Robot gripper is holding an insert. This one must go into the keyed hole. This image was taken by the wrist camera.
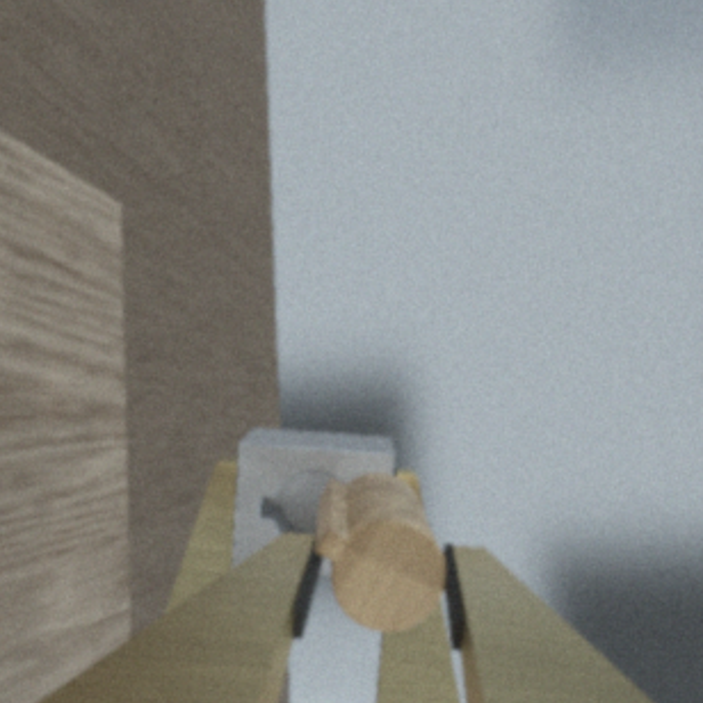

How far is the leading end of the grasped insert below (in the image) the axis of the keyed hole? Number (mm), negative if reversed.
-4.0
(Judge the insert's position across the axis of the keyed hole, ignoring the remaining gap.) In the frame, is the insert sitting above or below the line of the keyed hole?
Above
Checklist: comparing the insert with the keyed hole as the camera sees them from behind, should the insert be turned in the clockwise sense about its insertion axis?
No
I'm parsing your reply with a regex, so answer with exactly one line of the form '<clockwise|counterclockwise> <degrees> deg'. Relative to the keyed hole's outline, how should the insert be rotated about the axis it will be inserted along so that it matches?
counterclockwise 26 deg
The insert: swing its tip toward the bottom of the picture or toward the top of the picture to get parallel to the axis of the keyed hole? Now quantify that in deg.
0 degrees
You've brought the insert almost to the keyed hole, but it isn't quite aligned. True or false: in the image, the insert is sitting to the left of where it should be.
False
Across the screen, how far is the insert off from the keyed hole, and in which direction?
13.3 mm to the right
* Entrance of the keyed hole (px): (313, 512)
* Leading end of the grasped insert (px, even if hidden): (376, 516)
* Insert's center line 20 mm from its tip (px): (382, 545)
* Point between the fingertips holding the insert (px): (383, 550)
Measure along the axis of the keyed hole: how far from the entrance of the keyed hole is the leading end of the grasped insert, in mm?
Can't tell exactly when looking along the axis: roughly 14 to 33 mm. A side view would help.
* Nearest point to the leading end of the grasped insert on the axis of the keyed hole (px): (308, 536)
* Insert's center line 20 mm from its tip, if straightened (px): (380, 545)
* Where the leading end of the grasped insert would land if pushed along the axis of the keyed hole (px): (373, 493)
